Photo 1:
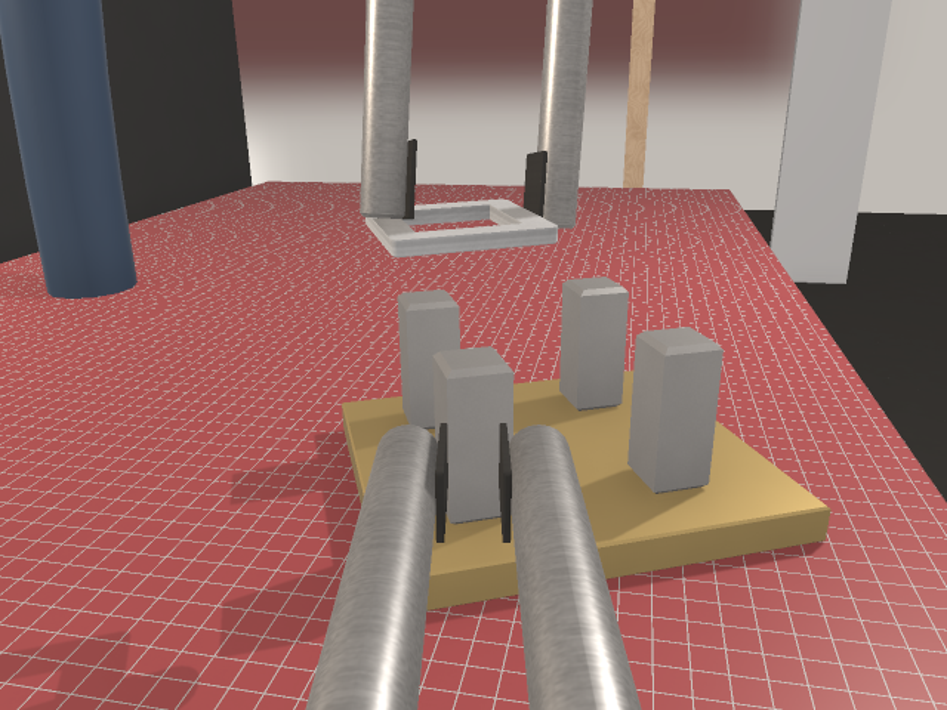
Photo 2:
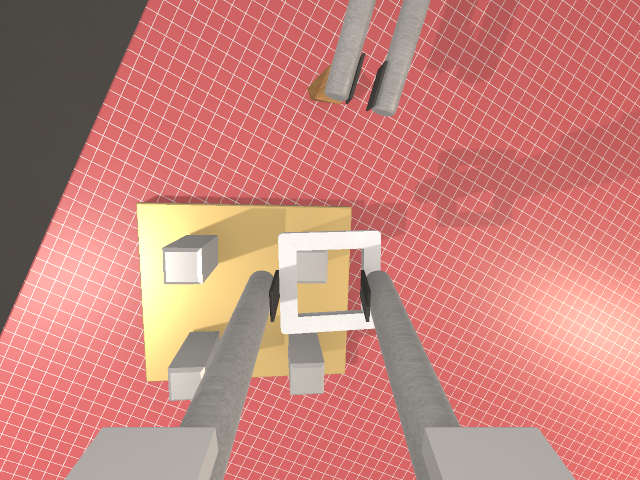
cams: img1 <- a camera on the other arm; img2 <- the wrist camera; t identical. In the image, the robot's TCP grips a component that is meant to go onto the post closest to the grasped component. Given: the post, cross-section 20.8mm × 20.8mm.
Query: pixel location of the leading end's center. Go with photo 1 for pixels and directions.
[456, 233]
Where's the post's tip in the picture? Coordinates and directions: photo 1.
[472, 357]
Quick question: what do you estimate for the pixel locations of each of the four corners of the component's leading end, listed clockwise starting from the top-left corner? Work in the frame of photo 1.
[364, 223], [505, 213], [560, 243], [393, 258]
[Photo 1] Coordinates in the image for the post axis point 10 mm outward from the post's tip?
[471, 327]
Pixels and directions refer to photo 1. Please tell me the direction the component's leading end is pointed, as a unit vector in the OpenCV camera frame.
[0.02, 0.93, 0.37]
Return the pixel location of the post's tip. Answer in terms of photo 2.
[310, 266]
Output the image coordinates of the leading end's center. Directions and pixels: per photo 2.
[329, 280]
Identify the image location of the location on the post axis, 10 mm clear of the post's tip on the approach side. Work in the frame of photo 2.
[311, 271]
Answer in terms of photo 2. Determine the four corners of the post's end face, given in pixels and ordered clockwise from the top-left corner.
[295, 252], [325, 252], [324, 280], [295, 281]
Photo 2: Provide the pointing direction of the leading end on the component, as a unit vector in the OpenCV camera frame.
[-0.13, -0.14, 0.98]
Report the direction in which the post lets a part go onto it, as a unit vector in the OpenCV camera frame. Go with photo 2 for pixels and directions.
[-0.12, -0.16, 0.98]
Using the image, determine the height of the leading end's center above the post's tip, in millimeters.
40.0
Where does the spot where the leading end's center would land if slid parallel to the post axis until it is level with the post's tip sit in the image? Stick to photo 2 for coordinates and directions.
[319, 261]
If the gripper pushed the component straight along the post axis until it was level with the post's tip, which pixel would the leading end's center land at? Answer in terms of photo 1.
[458, 362]
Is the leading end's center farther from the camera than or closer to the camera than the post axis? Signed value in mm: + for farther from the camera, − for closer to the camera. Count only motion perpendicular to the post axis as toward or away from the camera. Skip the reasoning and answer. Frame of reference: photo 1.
-4.5
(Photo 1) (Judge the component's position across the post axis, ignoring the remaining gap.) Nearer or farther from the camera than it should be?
nearer
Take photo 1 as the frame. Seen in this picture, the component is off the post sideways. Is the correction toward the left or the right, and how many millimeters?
Toward the right, 4.2 mm
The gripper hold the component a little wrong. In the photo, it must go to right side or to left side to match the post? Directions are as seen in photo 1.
Right side
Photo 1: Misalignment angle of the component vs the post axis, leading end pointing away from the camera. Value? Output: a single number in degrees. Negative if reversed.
1
